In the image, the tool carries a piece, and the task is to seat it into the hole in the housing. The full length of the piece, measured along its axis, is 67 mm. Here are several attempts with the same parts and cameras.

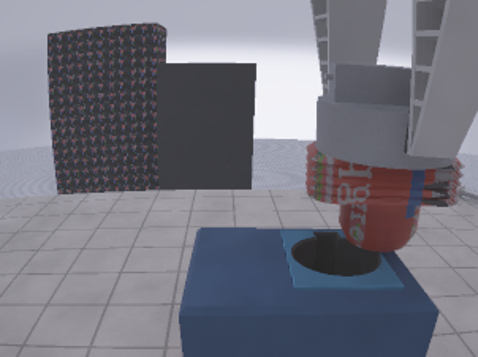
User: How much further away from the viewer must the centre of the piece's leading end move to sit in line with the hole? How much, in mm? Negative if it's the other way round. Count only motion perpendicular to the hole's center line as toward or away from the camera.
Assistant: -15.6
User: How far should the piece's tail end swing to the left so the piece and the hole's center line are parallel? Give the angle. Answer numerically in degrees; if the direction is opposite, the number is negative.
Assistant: -2
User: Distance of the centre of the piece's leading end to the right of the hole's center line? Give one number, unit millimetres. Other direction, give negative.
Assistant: +14.5
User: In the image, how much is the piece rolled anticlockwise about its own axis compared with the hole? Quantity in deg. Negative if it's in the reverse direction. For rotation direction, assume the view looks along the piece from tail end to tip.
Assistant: -4

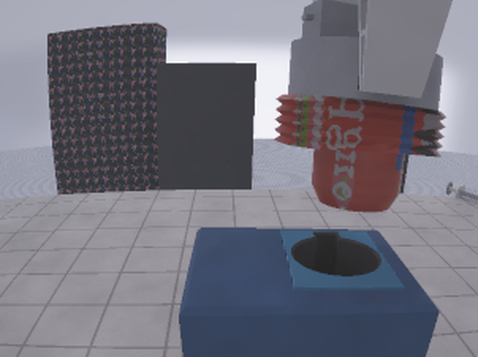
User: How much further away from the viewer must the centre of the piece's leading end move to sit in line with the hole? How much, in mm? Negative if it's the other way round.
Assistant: -1.0
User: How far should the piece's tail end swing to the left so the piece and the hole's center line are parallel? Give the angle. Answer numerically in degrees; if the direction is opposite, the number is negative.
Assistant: -1
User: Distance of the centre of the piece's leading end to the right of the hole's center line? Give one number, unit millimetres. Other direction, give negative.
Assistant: +4.0
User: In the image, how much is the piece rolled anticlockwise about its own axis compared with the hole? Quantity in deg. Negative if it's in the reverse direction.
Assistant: +12

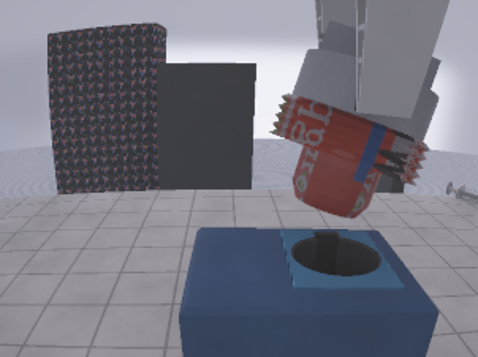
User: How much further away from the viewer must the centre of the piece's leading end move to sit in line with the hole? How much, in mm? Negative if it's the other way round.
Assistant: -12.7
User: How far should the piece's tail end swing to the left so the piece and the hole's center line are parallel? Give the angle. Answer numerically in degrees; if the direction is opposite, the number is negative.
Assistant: +14
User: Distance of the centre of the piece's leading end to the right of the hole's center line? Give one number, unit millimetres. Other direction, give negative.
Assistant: -6.1
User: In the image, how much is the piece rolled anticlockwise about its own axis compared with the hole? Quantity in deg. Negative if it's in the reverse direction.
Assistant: -17

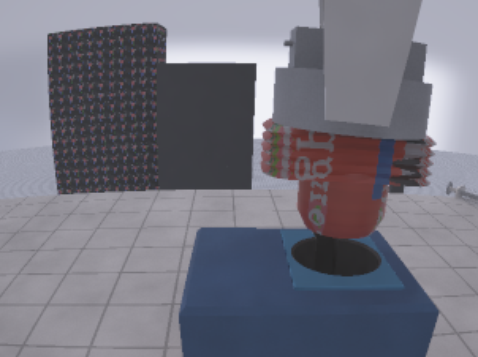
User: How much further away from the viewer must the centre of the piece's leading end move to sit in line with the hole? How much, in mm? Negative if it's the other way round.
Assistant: 0.0
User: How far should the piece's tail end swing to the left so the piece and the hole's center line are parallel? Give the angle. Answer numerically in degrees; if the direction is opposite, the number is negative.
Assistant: 0
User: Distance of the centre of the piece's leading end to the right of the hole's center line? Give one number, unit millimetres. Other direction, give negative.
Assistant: -0.3
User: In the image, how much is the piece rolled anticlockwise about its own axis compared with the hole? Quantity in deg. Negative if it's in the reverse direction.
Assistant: 0

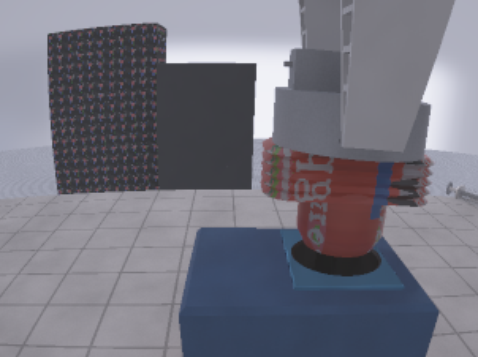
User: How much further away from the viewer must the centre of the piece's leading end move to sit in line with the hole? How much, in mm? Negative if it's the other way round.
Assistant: 0.0
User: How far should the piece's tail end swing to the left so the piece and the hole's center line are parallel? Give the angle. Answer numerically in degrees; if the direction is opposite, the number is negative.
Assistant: 0
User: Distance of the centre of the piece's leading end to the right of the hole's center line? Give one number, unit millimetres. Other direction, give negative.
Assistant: 0.0
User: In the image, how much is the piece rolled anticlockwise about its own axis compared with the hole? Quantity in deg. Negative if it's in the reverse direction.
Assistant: 0

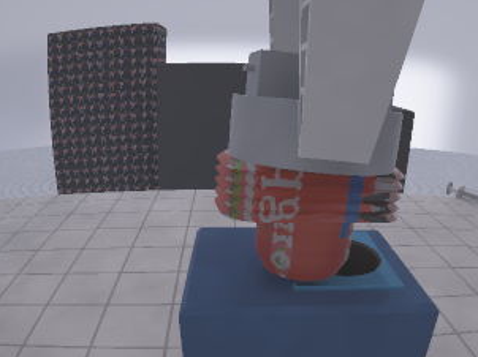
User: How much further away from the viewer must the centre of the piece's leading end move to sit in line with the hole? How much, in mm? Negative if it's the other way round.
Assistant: +15.6
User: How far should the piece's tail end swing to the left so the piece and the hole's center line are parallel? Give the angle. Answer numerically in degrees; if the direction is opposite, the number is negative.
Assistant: +2
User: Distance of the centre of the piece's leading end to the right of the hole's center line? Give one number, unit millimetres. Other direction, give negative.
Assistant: -12.5
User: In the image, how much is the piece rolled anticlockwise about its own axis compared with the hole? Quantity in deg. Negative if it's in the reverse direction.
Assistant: +11

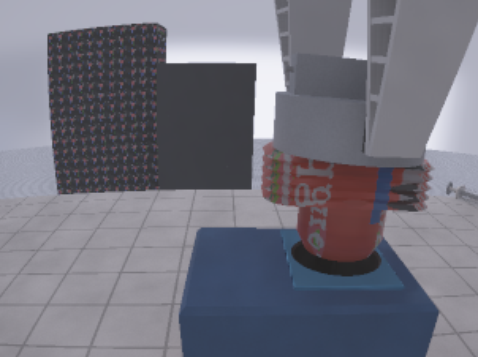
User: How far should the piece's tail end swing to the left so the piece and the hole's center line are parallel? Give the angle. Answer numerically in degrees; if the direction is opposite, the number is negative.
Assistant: 0
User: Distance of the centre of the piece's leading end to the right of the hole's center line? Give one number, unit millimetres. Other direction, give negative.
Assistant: +0.2
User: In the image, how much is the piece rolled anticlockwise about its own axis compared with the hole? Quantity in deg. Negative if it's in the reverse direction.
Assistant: 0

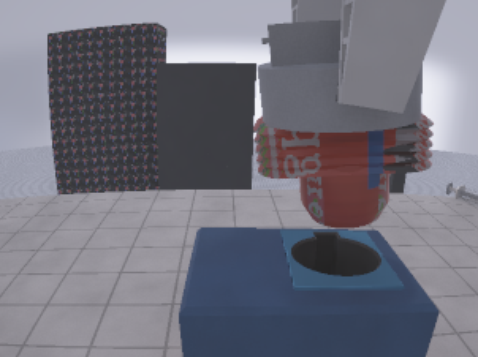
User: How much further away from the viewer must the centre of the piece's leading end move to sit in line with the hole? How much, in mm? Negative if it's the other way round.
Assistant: -2.0
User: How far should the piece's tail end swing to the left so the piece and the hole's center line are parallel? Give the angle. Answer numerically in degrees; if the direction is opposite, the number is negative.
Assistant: -7
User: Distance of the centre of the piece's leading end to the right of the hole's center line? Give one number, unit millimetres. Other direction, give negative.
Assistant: +1.3
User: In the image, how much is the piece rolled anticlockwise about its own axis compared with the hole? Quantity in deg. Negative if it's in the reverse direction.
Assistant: -7
